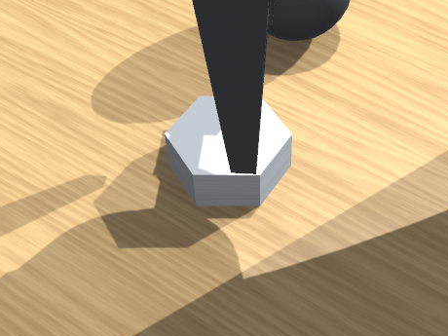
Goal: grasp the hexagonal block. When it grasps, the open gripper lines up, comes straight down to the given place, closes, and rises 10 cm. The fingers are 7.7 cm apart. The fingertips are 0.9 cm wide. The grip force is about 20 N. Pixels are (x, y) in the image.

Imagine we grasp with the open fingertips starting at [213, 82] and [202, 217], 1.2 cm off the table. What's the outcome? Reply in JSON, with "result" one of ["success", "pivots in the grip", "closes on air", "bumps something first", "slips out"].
{"result": "success"}
